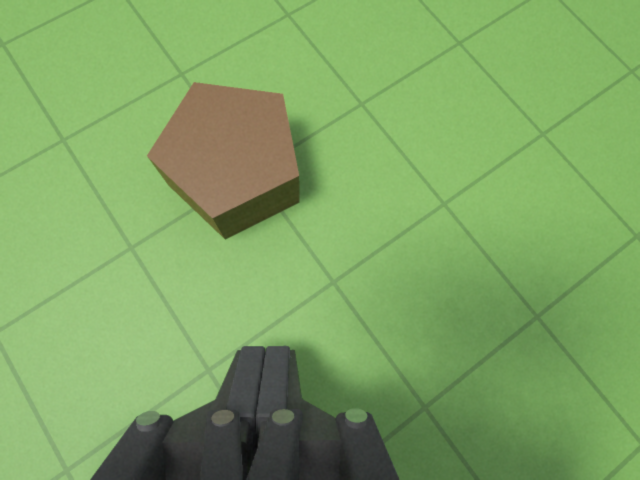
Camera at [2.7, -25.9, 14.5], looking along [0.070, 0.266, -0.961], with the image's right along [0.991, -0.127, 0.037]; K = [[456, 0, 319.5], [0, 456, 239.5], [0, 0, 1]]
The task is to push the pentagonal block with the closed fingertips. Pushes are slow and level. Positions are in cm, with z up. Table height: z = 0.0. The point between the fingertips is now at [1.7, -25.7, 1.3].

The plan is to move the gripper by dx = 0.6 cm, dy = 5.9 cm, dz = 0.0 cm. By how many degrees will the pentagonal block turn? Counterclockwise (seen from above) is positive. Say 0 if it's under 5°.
14
